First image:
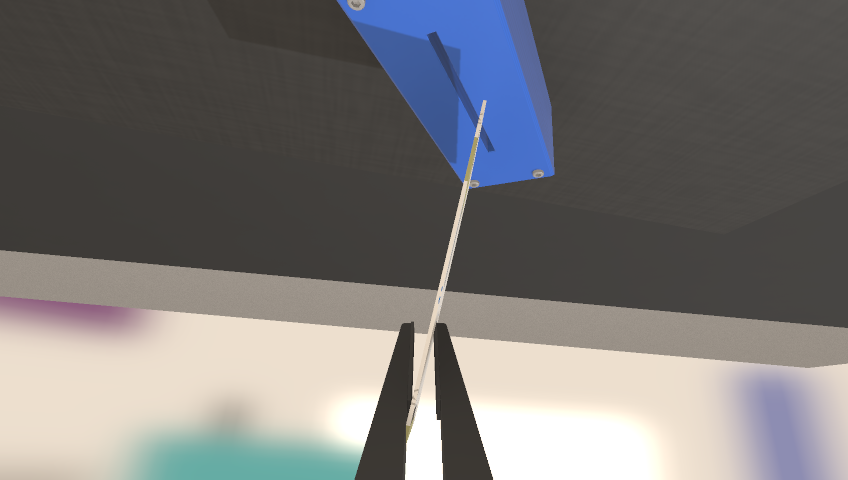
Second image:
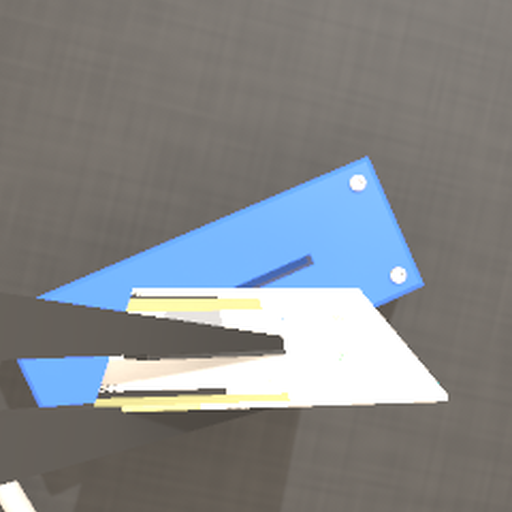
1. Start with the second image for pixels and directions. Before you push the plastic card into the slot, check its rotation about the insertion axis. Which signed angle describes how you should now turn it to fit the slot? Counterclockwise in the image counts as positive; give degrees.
+24°

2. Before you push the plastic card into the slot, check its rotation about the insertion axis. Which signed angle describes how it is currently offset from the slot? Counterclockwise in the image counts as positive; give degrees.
-24°

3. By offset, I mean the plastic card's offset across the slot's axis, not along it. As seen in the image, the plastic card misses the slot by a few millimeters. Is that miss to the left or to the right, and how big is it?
To the right, 9.7 mm

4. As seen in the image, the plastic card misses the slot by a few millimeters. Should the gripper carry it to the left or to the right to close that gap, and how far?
To the left, 9.7 mm

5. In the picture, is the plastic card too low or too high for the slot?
It's too high in the picture.

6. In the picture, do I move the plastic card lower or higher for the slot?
Move it lower in the picture.

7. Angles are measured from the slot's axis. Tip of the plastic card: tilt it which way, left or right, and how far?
4° to the right

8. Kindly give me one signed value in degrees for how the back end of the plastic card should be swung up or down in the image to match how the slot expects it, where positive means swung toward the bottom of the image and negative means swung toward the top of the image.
-9°
